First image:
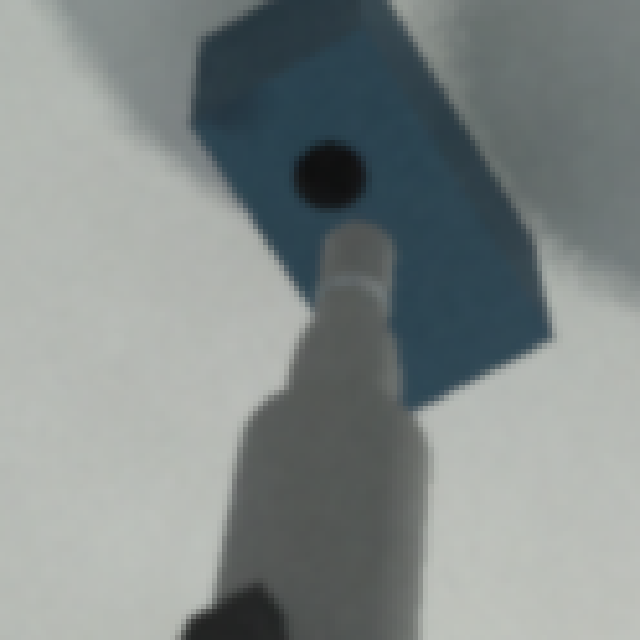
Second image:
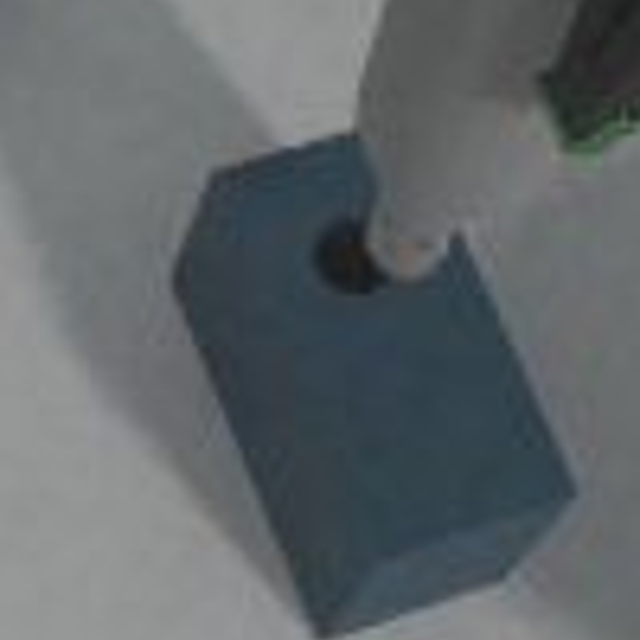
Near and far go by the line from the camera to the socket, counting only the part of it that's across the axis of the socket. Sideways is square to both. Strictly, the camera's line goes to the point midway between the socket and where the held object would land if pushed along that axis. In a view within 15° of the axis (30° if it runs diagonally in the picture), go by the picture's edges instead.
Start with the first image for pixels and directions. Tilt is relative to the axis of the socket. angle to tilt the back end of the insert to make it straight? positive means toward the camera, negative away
+8°
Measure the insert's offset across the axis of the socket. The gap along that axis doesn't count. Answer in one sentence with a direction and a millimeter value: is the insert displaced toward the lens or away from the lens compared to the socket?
It is displaced 3.0 mm away from the lens.
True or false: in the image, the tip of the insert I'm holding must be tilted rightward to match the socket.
False
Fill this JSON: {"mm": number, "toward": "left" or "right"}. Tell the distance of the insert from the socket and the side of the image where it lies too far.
{"mm": 2.5, "toward": "right"}
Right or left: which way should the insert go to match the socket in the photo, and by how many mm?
Left, 2.5 mm
